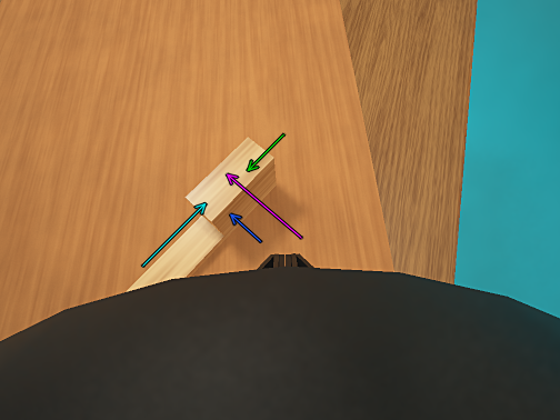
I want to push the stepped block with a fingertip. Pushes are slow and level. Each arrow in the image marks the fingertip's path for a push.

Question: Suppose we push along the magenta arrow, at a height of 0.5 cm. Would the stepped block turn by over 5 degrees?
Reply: Yes
